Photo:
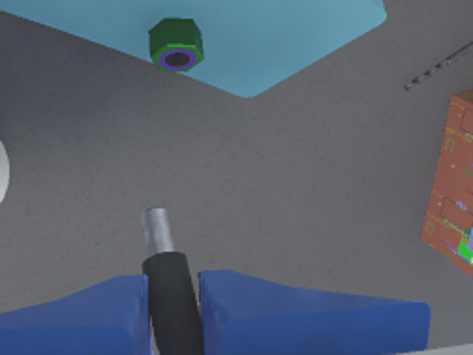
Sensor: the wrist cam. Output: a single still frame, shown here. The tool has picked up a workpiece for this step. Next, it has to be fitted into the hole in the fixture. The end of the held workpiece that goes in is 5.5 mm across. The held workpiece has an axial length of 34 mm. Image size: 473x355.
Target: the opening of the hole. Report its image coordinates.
(177, 59)
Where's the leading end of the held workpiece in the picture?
(154, 211)
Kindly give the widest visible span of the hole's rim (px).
25 px
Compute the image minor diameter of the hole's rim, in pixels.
14 px
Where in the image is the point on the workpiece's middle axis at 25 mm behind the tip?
(178, 331)
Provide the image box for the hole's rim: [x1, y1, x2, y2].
[164, 52, 190, 66]
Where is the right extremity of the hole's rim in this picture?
(190, 58)
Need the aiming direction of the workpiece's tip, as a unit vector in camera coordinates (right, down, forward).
[-0.18, -0.86, 0.48]
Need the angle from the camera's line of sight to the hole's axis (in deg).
56.3°
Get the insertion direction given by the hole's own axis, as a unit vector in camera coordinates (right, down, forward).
[-0.05, -0.94, 0.33]
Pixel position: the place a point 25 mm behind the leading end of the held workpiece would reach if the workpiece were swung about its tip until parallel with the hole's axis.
(160, 338)
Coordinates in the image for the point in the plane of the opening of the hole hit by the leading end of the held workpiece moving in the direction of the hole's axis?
(146, 46)
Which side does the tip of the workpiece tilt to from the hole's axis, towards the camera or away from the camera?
Away
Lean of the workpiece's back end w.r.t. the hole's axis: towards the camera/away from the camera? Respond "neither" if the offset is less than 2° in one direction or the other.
Towards
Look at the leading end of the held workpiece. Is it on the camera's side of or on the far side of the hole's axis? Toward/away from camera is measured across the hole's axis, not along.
Camera's side
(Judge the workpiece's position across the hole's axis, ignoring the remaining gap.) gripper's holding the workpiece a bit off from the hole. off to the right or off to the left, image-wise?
to the left
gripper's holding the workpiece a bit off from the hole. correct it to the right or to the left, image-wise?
to the right
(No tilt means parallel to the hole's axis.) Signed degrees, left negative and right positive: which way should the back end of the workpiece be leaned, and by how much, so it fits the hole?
-7.7°
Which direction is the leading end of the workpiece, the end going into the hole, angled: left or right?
left
